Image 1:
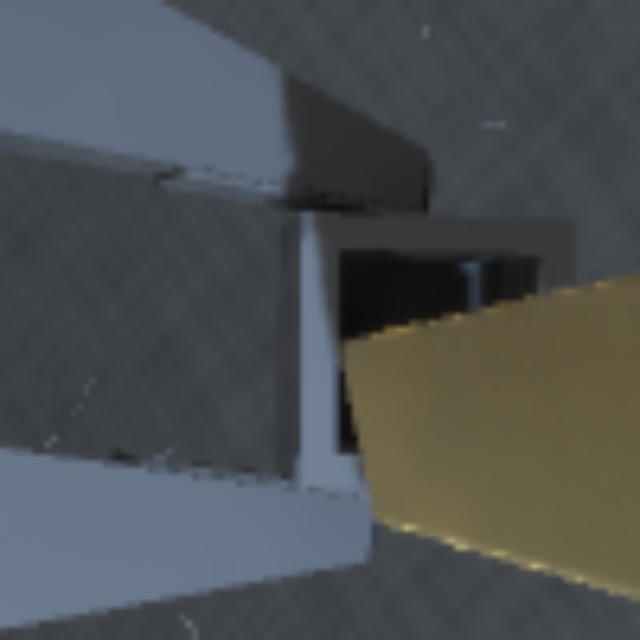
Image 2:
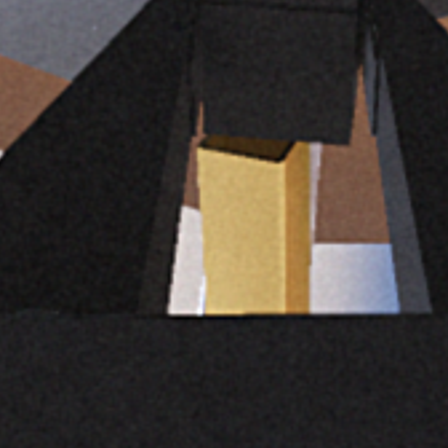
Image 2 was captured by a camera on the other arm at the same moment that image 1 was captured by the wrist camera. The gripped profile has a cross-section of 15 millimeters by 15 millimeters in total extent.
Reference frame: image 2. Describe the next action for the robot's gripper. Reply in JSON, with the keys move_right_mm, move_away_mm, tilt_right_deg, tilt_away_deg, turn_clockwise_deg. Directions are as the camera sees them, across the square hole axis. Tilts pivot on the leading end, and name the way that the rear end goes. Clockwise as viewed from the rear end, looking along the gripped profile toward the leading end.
{"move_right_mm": 4.9, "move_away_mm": -0.8, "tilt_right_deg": -2, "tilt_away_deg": -2, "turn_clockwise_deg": 12}
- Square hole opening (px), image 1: [438, 353]
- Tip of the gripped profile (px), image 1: [448, 415]
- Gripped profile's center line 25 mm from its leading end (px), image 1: [508, 415]
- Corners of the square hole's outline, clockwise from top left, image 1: [339, 249], [539, 254], [535, 454], [336, 452]
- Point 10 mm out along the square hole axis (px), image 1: [455, 353]
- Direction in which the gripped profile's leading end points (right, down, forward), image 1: [-0.22, 0.00, 0.98]
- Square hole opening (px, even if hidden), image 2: [285, 106]
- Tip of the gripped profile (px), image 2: [255, 133]
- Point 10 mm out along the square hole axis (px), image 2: [284, 160]
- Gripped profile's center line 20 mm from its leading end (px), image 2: [257, 235]
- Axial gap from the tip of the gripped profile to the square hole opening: 5 mm
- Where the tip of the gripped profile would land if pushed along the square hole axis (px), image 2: [255, 103]
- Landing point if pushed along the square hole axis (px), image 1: [438, 413]
